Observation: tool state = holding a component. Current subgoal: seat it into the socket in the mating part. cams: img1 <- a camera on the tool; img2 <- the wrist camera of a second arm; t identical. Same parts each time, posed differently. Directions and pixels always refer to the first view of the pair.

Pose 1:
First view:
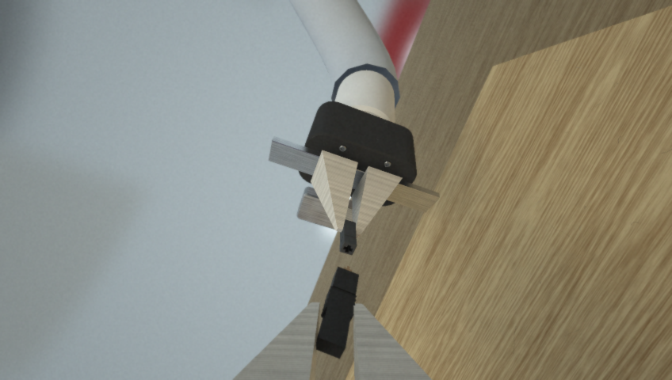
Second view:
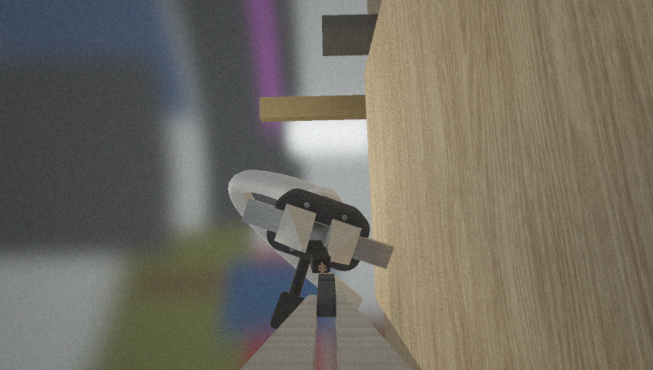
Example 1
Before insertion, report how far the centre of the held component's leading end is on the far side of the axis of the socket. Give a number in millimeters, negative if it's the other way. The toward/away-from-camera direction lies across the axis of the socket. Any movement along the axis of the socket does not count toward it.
-4
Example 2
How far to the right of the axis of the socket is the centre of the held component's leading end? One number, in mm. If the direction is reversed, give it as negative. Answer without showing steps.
-1
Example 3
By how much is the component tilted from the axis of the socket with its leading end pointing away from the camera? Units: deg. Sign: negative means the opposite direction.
4
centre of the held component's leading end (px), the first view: [347, 269]
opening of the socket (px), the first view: [348, 249]

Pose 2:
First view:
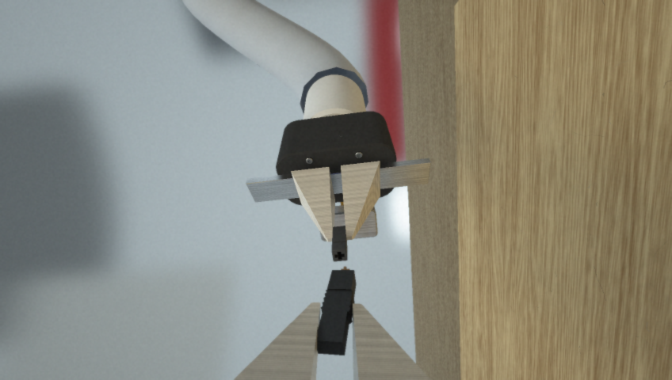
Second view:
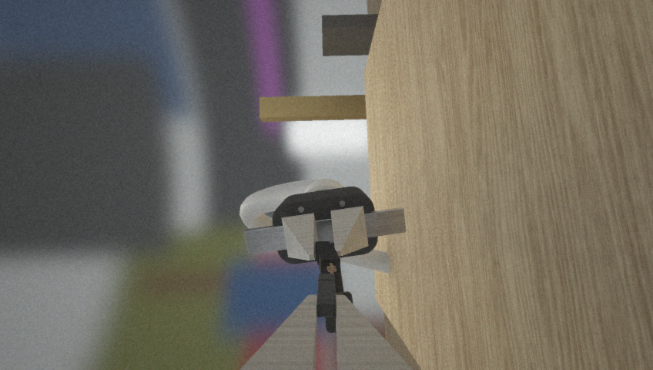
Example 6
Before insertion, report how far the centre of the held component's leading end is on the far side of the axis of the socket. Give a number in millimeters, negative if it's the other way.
0
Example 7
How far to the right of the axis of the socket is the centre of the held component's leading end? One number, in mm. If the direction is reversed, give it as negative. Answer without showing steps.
3
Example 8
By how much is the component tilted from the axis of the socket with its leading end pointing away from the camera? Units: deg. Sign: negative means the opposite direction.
1
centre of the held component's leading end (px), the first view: [345, 269]
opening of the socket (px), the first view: [339, 255]
